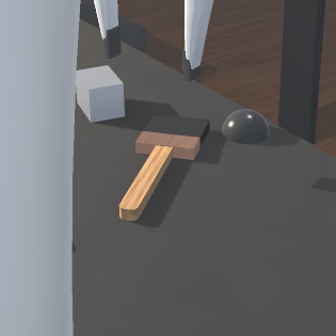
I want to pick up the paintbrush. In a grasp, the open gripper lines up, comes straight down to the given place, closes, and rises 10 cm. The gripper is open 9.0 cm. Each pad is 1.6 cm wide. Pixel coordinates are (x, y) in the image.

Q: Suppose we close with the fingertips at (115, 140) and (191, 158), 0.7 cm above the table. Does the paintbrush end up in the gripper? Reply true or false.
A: true
